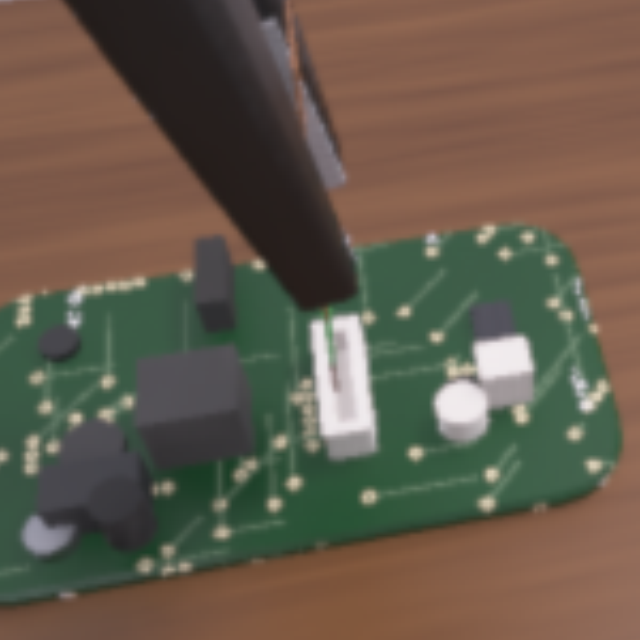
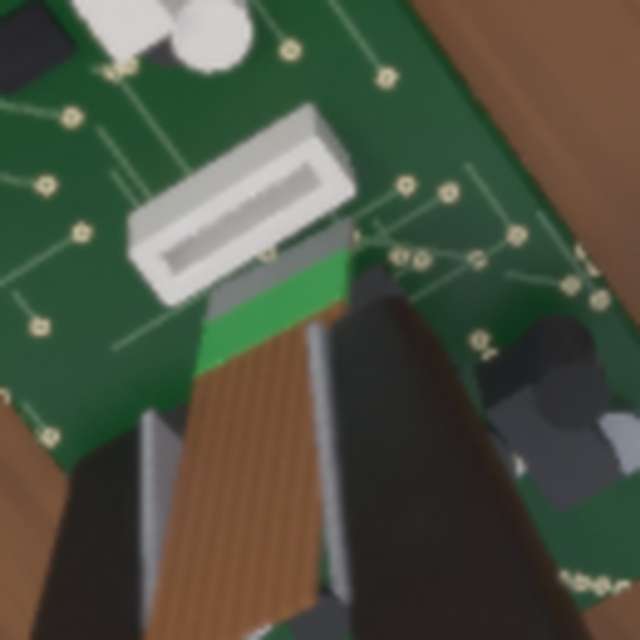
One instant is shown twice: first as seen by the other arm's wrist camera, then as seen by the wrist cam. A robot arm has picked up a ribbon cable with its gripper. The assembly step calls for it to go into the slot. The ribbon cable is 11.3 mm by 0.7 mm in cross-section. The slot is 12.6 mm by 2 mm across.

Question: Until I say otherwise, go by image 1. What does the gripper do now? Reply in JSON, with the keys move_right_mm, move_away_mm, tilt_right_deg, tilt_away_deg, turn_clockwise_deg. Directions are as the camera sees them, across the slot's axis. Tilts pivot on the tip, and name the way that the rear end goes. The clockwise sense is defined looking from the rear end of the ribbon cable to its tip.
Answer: {"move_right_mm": 0.4, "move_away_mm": 2.8, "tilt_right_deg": -5, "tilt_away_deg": -7, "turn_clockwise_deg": 0}
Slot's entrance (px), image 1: (340, 373)
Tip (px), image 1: (331, 353)
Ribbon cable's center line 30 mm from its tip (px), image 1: (302, 121)
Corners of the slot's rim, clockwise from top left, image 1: (327, 331), (345, 328), (355, 417), (336, 421)
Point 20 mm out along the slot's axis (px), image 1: (311, 258)
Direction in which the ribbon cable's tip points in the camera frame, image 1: [-0.06, 0.73, 0.68]
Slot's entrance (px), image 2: (242, 222)
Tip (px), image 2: (283, 258)
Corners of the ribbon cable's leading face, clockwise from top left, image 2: (211, 291), (350, 215), (356, 224), (217, 299)
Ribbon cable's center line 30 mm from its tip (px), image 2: (241, 536)
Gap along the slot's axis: 7.7 mm
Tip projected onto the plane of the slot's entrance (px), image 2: (276, 202)
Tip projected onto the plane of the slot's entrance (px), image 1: (342, 393)
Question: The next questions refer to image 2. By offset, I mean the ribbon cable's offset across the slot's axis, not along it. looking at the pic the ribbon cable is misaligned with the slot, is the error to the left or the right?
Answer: to the right
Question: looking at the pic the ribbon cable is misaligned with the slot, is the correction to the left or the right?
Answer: to the left
